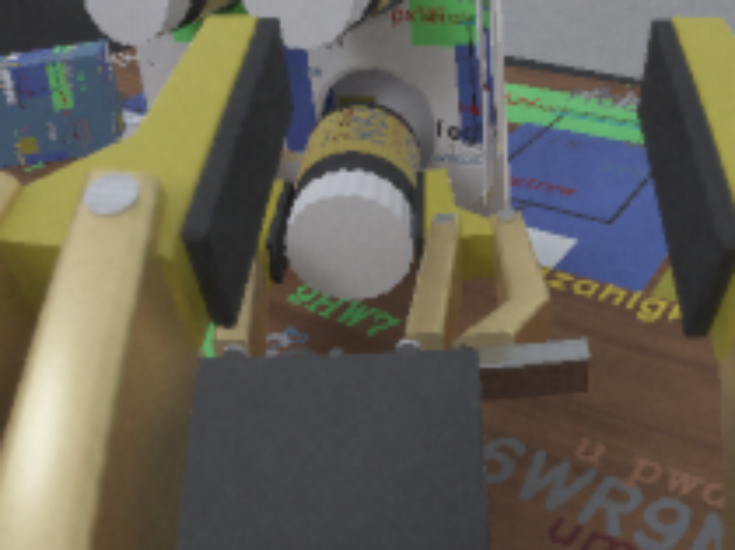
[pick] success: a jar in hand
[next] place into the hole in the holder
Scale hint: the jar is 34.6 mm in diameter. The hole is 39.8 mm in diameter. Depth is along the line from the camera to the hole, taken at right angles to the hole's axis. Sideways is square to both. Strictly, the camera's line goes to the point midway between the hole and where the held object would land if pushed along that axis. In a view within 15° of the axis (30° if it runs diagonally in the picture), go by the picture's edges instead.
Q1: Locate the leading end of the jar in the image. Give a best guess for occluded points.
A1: (363, 149)
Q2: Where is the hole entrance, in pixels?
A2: (375, 129)
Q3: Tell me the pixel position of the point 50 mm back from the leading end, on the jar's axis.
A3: (350, 238)
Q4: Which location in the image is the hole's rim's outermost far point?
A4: (342, 166)
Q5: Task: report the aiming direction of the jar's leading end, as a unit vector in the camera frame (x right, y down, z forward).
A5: [0.07, -0.38, 0.92]
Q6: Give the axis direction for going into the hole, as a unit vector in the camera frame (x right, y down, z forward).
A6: [0.39, -0.35, 0.85]
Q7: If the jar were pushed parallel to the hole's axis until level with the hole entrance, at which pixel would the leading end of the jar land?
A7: (373, 138)
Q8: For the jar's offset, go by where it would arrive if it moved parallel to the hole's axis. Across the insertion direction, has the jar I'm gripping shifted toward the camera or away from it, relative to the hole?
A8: It has shifted away from the camera.
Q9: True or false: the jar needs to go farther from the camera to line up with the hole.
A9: False
